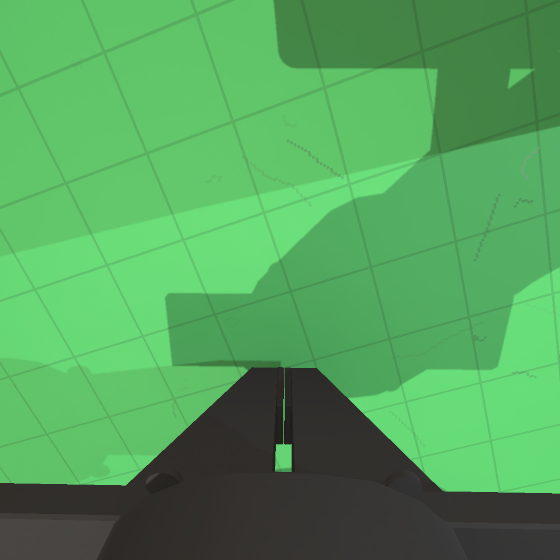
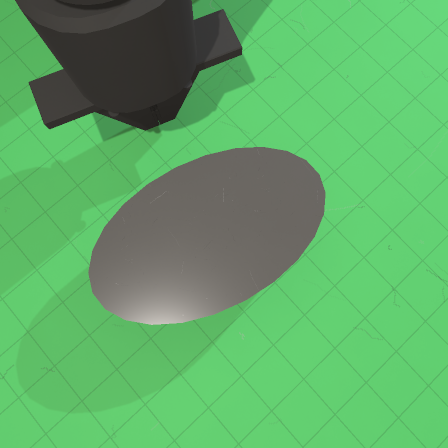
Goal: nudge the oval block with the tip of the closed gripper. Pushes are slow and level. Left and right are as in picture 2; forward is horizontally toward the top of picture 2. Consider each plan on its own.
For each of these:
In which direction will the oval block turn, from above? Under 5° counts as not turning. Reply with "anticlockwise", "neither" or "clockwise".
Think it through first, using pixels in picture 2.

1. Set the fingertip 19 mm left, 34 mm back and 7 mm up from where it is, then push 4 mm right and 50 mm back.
Center of mass: [210, 237]
Path: [117, 167] to [119, 260]
Looking along the push, its line passes 49 mm right of the center of mass.
Pushing on the right turns it counterclockwise.
Answer: anticlockwise

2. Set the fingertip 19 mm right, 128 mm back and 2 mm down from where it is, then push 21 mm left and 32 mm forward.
Center of mass: [210, 237]
Path: [185, 345] to [148, 283]
Looking along the push, its line passes 41 mm left of the center of mass.
Pushing on the left turns it clockwise.
Answer: clockwise

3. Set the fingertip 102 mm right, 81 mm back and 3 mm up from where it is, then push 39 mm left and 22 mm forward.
Center of mass: [210, 237]
Path: [340, 255] to [267, 214]
Looking along the push, its line passes 27 mm right of the center of mass.
Pushing on the right turns it counterclockwise.
Answer: anticlockwise
